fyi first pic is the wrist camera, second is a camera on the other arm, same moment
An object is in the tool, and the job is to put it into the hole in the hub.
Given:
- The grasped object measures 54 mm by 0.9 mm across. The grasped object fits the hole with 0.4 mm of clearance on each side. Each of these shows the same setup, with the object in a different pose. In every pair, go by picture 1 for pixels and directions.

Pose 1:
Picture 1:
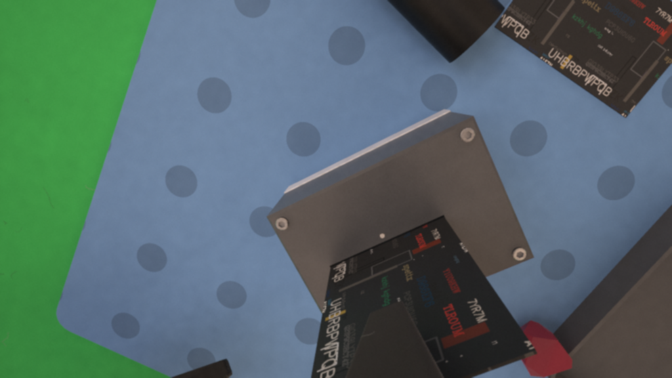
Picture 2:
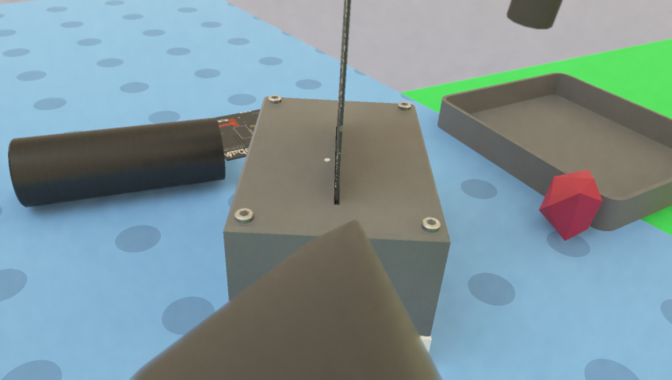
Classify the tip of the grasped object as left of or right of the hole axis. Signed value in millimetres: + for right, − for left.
0.1
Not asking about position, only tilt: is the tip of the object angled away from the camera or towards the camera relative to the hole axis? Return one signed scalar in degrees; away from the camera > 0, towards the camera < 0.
0
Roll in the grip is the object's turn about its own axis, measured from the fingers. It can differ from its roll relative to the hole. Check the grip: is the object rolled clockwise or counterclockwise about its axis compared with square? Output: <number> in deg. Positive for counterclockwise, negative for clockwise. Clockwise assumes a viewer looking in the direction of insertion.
0
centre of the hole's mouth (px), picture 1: (385, 242)

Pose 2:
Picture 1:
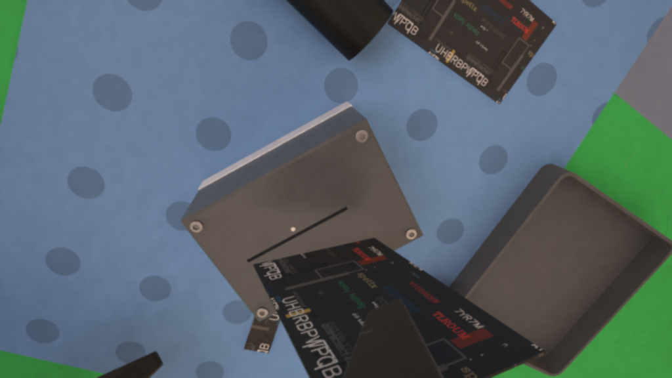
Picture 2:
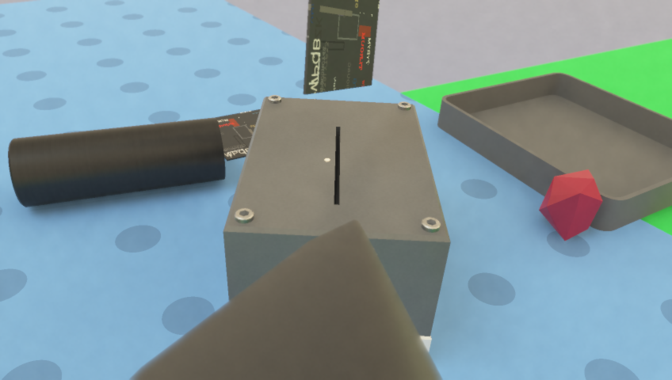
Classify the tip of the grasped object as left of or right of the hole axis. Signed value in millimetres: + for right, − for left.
8.3
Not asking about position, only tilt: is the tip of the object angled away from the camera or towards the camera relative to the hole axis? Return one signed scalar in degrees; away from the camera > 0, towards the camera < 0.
6
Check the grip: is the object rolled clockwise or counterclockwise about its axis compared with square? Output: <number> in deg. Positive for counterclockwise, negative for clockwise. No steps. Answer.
-26
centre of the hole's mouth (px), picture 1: (296, 234)

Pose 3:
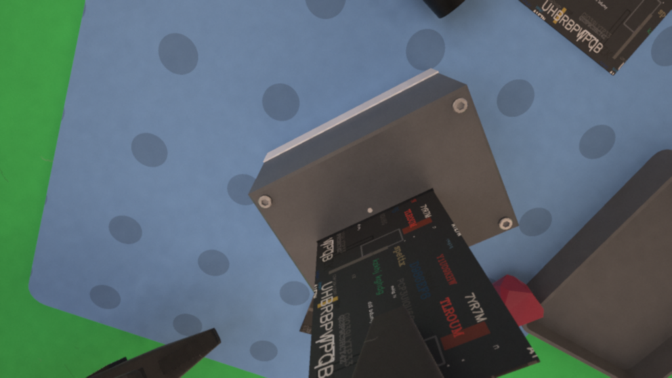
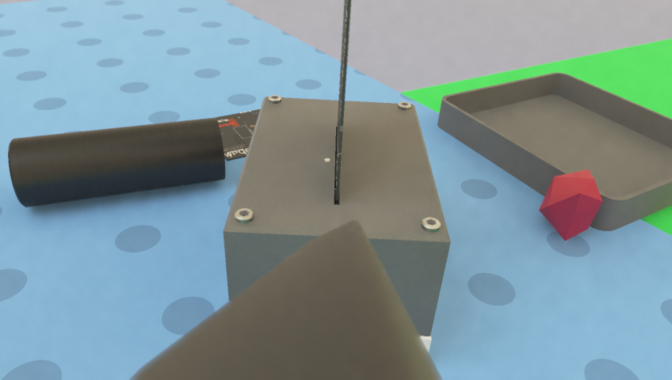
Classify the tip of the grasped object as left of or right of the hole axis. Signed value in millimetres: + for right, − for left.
0.0
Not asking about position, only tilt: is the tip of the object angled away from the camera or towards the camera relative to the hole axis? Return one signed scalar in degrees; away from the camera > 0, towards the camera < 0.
0
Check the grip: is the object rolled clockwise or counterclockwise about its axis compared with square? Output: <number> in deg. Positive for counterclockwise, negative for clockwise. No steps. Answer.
0
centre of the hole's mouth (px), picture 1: (373, 216)

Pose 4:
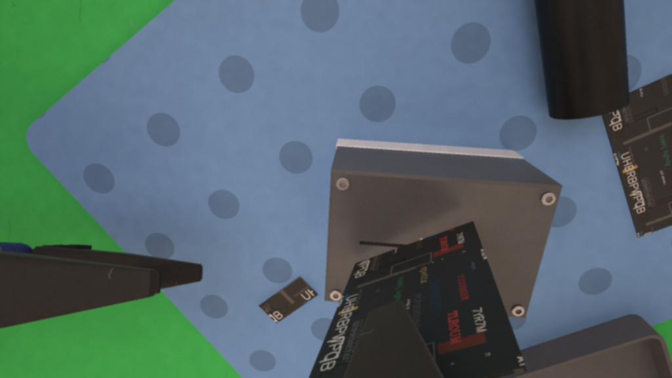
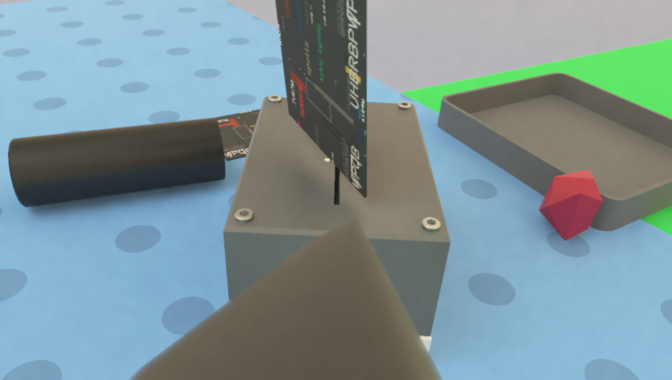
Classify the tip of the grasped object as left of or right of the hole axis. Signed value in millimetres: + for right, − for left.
-3.4
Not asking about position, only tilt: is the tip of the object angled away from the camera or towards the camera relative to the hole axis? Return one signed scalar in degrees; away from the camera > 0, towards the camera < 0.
8
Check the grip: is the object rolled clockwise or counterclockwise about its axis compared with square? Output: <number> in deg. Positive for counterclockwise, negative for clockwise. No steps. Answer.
1
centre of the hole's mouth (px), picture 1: (420, 247)

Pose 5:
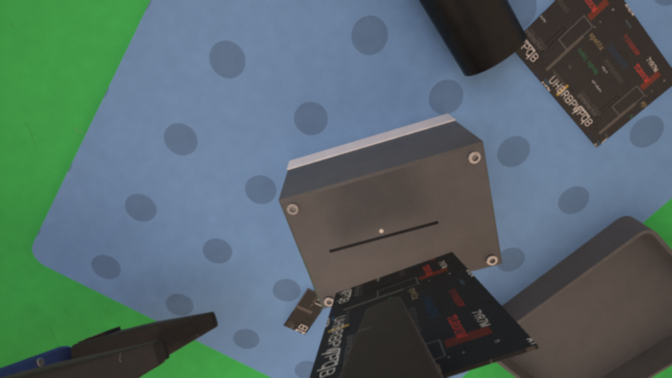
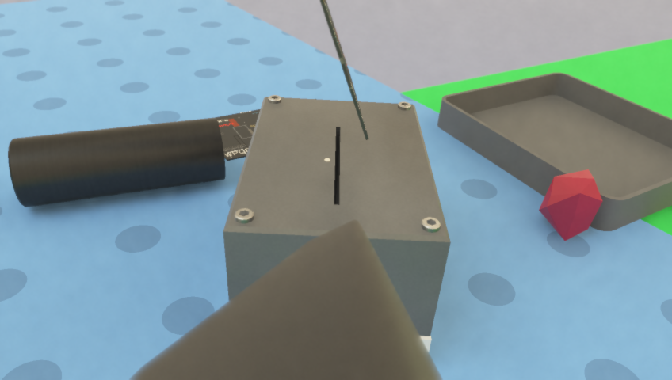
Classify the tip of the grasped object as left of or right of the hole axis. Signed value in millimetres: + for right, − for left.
0.4
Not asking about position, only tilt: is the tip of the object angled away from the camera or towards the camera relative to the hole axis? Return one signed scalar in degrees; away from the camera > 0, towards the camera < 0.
21
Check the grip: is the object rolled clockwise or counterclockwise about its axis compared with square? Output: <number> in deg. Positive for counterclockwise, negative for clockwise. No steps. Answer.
-6
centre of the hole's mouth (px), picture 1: (383, 237)

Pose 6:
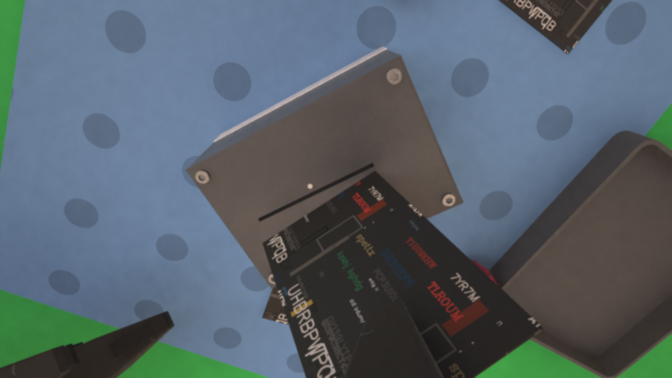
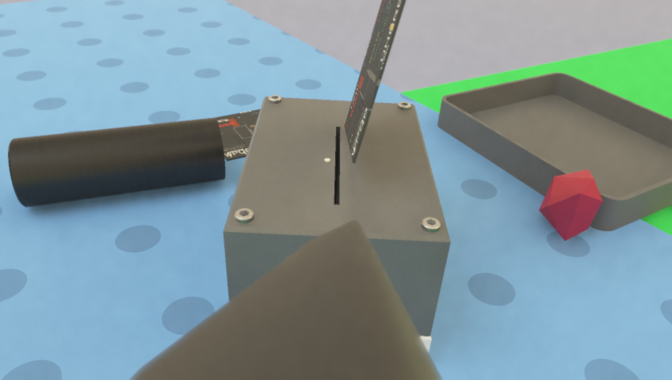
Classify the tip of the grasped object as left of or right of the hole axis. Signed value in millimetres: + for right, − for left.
2.6
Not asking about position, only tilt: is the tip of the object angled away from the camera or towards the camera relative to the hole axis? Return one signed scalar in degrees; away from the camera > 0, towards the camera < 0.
-3
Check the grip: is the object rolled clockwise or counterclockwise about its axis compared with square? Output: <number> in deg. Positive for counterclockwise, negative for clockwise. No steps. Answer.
2
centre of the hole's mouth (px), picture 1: (314, 193)
